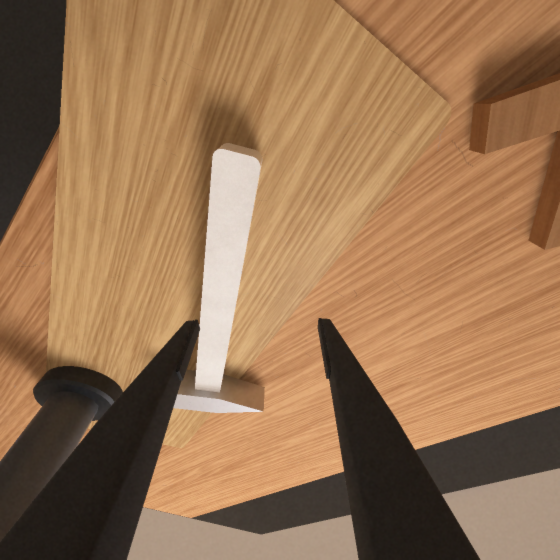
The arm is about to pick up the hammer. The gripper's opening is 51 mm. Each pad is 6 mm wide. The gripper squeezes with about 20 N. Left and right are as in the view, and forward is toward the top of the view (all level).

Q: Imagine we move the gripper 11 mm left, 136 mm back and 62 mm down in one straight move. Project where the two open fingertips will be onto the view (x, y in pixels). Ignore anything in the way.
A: [230, 379] and [284, 378]

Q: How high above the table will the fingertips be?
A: 40 mm

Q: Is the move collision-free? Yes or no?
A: Yes

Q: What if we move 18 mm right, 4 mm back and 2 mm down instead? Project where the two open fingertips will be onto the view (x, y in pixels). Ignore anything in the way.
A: [243, 328] and [357, 326]

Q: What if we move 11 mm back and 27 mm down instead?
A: [215, 302] and [309, 301]

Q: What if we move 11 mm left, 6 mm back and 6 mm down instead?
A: [181, 323] and [291, 321]

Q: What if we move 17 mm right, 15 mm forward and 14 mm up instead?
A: [228, 323] and [374, 321]
